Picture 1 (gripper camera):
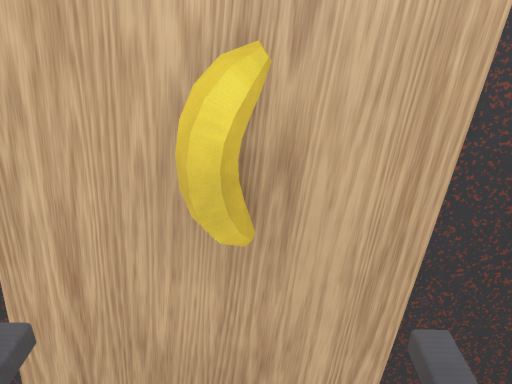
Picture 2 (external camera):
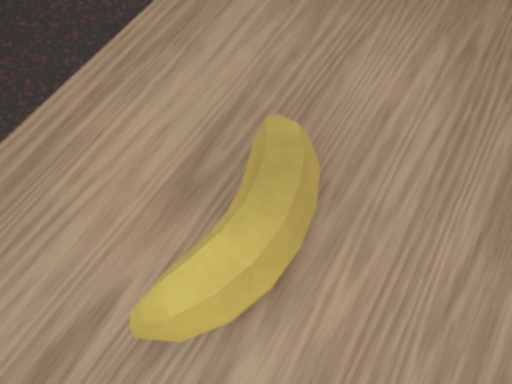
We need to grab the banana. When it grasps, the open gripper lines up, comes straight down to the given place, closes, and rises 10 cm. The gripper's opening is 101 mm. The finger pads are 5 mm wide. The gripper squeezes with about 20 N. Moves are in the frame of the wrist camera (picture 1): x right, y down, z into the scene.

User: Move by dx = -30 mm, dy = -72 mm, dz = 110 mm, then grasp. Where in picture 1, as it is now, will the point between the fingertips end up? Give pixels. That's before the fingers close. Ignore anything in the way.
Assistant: (182, 131)

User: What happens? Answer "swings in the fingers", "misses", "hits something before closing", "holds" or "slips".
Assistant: holds

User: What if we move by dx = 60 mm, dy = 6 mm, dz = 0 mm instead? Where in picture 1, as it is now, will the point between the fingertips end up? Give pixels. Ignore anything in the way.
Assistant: (443, 358)

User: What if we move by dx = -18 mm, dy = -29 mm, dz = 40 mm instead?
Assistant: (180, 217)

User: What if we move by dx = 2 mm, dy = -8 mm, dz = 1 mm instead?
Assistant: (228, 305)
